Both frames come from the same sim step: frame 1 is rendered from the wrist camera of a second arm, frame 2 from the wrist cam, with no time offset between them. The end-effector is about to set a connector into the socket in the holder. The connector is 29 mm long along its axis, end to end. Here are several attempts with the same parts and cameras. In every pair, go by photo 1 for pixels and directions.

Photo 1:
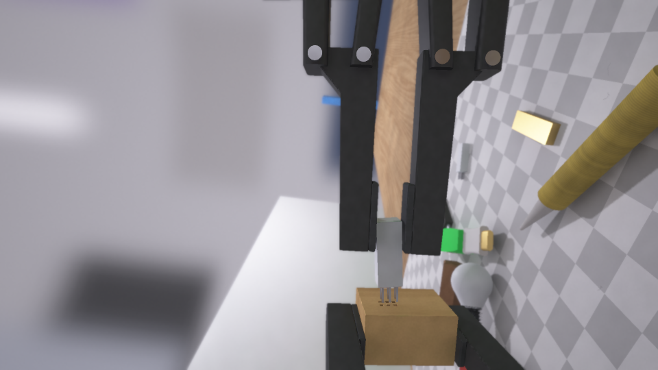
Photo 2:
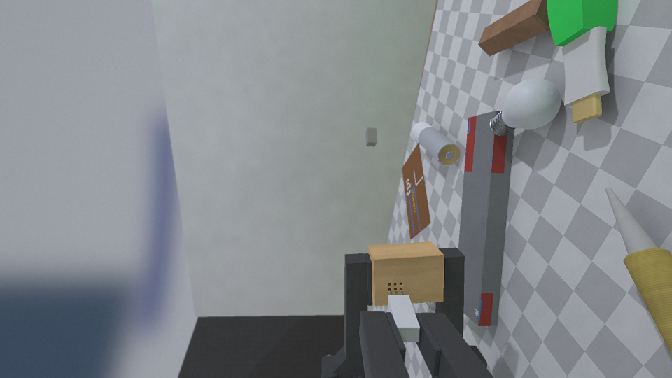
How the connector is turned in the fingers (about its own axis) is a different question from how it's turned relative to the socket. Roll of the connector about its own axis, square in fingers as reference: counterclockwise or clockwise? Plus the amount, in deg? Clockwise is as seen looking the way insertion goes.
4 degrees counterclockwise

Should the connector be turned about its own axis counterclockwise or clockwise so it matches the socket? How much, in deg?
1 degree counterclockwise

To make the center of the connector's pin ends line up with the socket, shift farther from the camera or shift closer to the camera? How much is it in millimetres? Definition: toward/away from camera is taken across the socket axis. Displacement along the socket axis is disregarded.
2 mm farther

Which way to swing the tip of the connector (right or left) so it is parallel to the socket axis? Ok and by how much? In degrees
5 degrees left

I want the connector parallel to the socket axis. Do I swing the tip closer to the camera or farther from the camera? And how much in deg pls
2 degrees closer

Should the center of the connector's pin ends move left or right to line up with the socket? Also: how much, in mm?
0 mm
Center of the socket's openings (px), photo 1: [387, 303]
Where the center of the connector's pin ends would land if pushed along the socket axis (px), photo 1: [388, 306]
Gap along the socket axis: 2 mm

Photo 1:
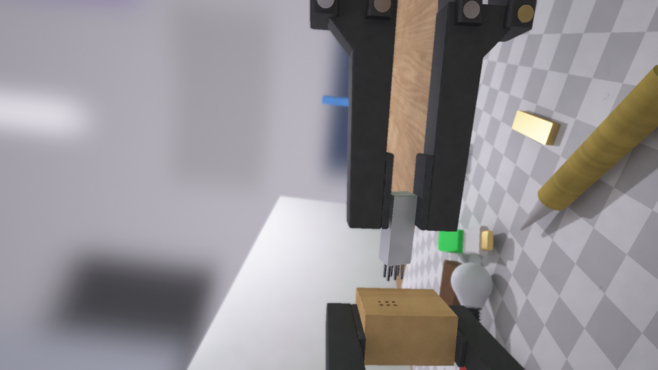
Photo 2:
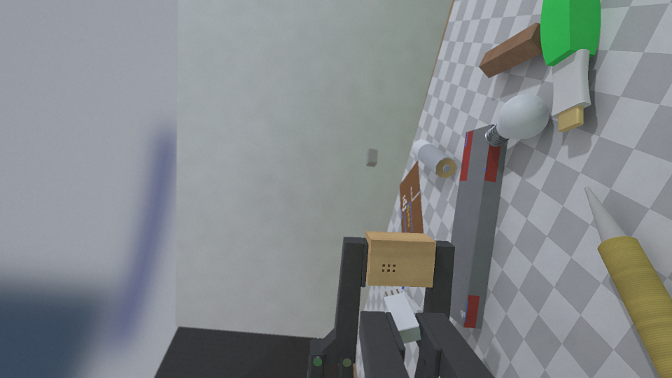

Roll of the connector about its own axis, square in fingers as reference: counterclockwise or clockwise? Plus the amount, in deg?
17 degrees counterclockwise

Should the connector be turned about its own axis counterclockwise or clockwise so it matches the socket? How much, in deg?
17 degrees clockwise

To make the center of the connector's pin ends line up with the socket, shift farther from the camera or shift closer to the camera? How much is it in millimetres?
7 mm farther

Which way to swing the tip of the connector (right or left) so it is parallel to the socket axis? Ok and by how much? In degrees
2 degrees right

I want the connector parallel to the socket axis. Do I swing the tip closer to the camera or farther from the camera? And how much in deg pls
6 degrees closer

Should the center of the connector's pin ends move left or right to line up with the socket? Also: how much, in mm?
1 mm left
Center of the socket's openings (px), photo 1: [387, 303]
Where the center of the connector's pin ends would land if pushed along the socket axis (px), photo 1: [390, 313]
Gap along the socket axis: 12 mm

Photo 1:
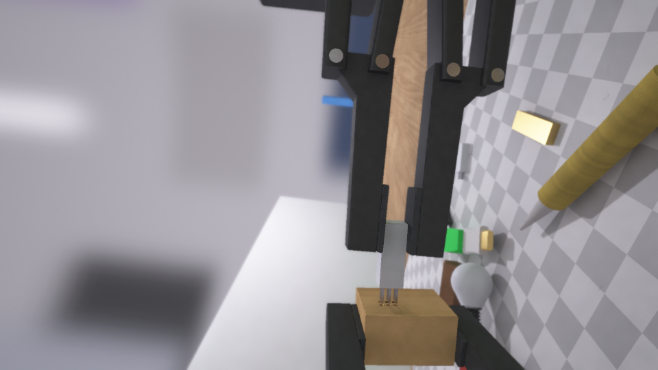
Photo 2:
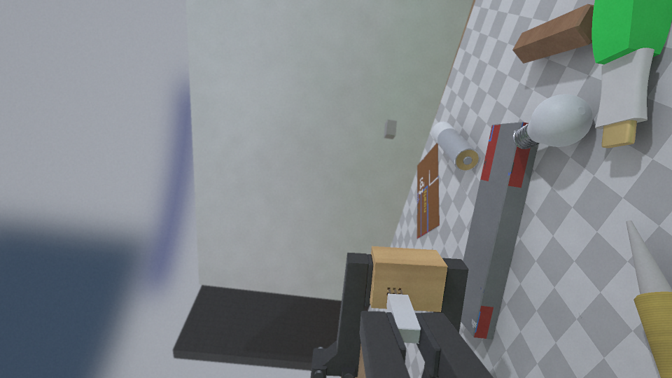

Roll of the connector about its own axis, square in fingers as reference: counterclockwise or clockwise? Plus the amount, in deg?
0 degrees

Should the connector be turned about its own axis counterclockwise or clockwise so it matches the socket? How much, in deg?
0 degrees

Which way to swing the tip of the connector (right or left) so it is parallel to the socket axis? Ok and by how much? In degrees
0 degrees

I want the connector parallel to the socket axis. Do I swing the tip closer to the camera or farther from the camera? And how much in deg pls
0 degrees

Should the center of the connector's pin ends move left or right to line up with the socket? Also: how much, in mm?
0 mm
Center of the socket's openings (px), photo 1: [387, 303]
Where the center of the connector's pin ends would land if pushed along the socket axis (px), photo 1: [388, 303]
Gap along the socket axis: 1 mm

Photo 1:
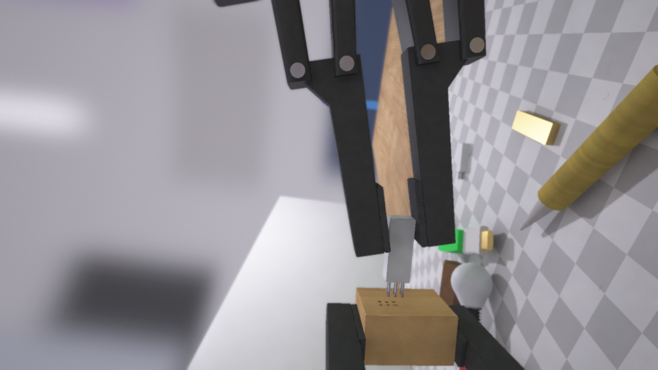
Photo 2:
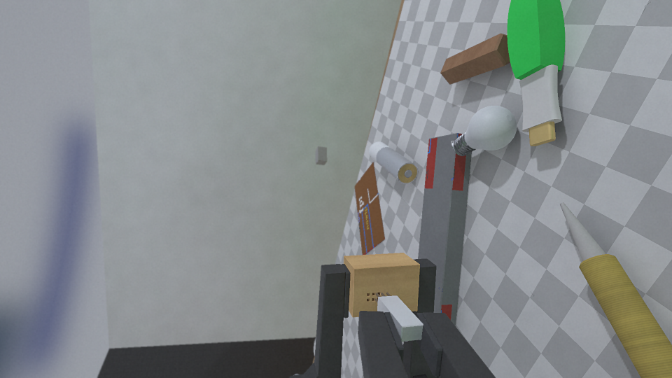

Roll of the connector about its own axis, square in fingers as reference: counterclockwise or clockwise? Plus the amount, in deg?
0 degrees

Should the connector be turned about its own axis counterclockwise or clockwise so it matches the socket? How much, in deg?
2 degrees counterclockwise

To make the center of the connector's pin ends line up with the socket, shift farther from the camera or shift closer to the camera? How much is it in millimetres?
2 mm closer

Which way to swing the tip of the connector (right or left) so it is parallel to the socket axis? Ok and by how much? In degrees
1 degree right

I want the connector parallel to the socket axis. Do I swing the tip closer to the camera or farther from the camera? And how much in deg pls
1 degree closer

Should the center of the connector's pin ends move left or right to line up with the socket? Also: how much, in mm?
2 mm left
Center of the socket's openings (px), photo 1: [387, 303]
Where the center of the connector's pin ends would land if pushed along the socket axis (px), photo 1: [394, 301]
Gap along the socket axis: 3 mm
